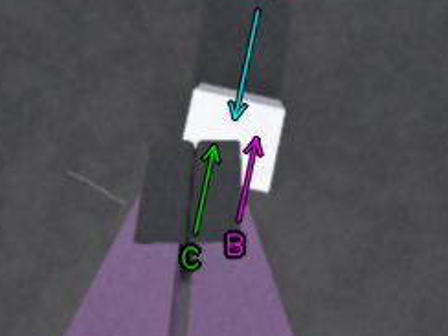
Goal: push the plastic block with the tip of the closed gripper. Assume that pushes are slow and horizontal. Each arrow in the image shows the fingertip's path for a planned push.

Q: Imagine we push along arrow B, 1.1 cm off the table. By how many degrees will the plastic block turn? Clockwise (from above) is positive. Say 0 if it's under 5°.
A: -26

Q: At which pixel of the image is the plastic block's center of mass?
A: (232, 133)

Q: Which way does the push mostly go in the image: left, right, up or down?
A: up

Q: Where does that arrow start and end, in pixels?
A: From (238, 220) to (256, 138)
